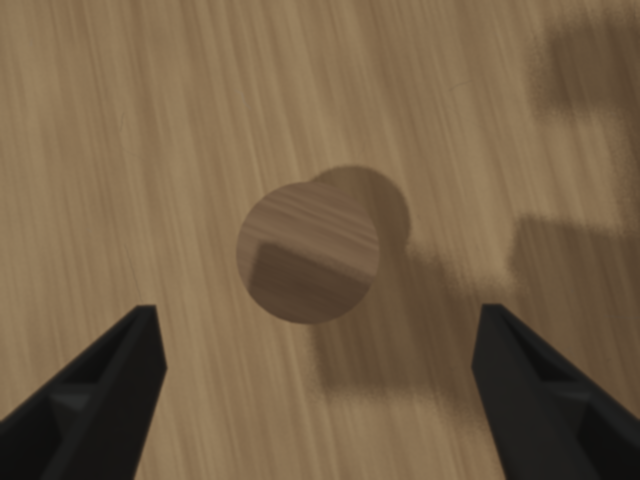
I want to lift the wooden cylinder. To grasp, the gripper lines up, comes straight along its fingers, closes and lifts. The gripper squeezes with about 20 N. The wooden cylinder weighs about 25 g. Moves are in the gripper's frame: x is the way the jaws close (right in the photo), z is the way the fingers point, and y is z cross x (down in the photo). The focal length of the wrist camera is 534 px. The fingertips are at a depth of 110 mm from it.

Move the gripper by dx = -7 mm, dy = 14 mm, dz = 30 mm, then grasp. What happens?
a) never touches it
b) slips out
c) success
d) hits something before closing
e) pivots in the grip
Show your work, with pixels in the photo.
Open fingertips: (173, 305) and (415, 304)
Their height above the table: 39 mm
Way in: clear.
Between the pads: nothing. They close 2 mm short of it.
Answer: a
